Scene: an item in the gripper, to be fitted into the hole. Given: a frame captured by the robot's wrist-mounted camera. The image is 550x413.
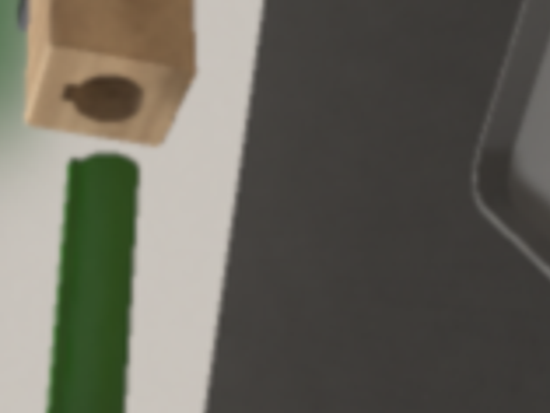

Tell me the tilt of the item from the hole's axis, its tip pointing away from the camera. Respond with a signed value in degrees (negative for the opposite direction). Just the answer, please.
-5

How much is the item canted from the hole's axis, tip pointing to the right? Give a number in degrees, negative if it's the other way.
4

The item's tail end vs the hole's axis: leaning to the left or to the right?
Left

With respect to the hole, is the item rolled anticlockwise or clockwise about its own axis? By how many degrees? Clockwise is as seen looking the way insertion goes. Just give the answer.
Clockwise, 1°

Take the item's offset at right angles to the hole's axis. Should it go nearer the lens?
Yes
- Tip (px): (109, 168)
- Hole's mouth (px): (108, 99)
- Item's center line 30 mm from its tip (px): (94, 383)
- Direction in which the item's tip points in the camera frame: [0.06, -0.92, 0.38]
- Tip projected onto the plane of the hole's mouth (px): (109, 135)
